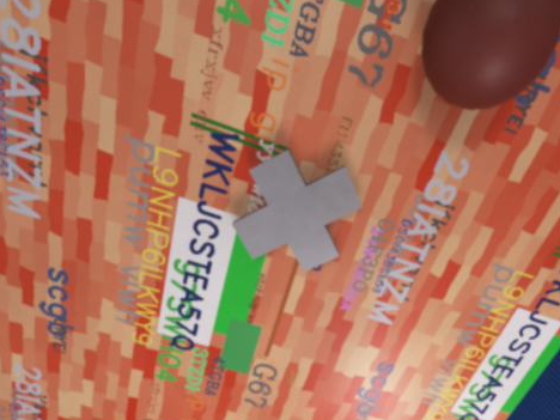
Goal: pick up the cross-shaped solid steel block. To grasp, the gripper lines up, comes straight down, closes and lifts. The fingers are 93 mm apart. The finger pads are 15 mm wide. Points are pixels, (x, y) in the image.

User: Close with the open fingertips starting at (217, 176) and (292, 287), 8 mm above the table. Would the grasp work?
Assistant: Yes.
